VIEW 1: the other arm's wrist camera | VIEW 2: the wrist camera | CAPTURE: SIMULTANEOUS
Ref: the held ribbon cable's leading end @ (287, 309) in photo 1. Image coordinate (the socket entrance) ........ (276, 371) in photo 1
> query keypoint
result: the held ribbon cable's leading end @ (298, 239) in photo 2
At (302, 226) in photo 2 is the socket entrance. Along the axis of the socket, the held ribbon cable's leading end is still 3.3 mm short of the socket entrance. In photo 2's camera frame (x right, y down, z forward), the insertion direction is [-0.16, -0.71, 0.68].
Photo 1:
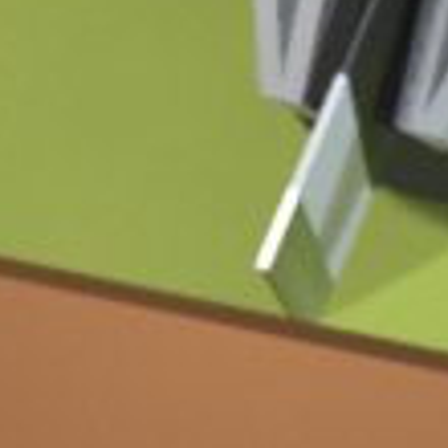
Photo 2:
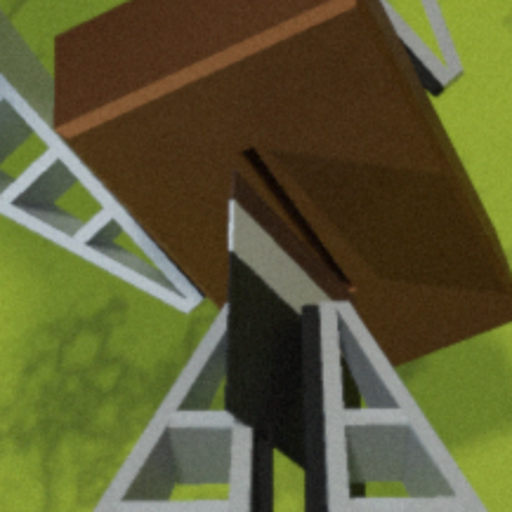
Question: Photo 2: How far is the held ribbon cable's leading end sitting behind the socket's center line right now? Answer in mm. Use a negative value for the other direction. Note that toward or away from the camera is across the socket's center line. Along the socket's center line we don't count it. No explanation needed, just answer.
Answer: -1.9
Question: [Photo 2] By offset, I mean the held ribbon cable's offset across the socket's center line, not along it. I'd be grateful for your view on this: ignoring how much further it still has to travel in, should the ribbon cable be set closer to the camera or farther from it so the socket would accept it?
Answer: farther
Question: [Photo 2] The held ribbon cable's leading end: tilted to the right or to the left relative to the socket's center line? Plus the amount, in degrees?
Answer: 8 degrees right
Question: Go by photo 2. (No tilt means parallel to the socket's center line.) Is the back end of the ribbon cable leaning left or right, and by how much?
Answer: Left, 8°
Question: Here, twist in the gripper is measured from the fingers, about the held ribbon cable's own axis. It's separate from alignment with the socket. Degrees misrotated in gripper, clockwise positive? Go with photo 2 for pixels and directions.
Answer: -29°
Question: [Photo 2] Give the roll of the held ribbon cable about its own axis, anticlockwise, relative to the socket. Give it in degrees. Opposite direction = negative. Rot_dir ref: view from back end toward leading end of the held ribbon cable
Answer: 5
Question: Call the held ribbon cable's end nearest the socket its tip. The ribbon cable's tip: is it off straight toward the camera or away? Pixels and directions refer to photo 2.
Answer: Toward, by 4°.
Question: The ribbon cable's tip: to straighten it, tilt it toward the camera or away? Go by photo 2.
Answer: Away, by 4°.
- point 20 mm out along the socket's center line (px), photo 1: (359, 29)
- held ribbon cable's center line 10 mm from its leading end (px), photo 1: (357, 142)
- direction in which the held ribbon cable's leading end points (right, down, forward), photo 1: [-0.38, 0.92, -0.07]
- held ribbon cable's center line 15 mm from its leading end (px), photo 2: (300, 359)
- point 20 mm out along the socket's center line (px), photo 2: (333, 374)
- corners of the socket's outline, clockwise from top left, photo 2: (241, 153), (253, 148), (354, 289), (344, 293)
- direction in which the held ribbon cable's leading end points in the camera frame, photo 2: [-0.02, -0.78, 0.63]
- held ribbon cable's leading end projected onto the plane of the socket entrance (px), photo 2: (293, 217)
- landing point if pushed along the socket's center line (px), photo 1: (273, 366)
